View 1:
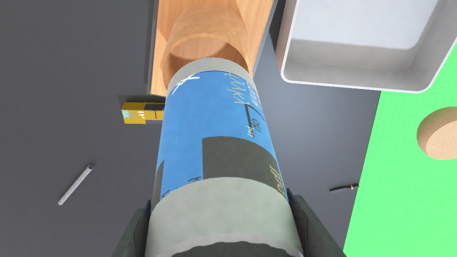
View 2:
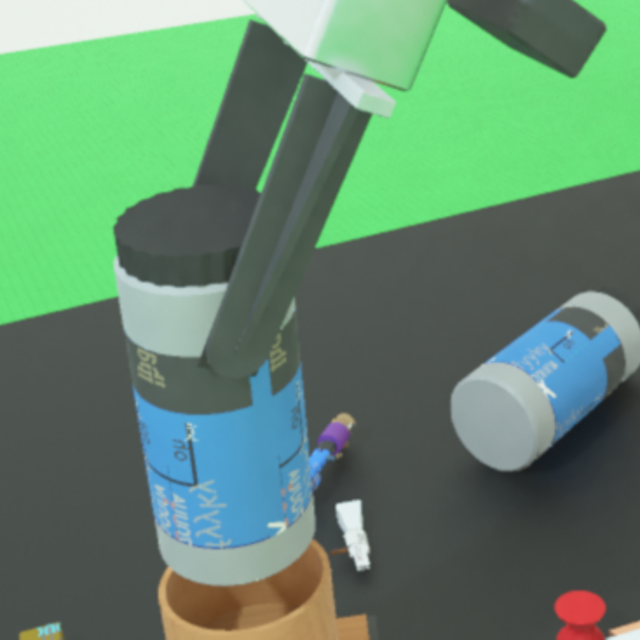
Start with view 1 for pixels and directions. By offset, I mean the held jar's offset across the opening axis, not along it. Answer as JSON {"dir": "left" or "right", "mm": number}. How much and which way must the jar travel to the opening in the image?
{"dir": "left", "mm": 5}

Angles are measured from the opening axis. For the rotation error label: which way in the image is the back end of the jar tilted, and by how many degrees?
Right, 4°

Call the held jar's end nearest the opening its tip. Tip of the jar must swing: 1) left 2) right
2
